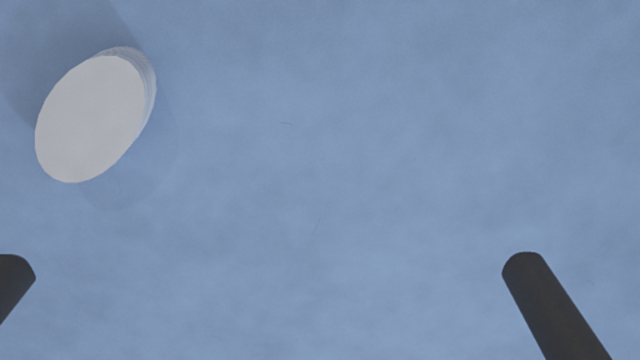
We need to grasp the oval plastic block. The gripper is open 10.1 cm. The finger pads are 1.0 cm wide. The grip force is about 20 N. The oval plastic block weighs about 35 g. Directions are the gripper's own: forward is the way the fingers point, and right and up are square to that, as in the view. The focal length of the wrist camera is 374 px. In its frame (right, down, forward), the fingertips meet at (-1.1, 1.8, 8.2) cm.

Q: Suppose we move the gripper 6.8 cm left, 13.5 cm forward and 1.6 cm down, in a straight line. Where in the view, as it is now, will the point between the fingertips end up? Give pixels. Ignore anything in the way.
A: (171, 97)

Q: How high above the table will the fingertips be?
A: -1.3 cm

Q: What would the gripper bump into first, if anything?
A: The oval plastic block
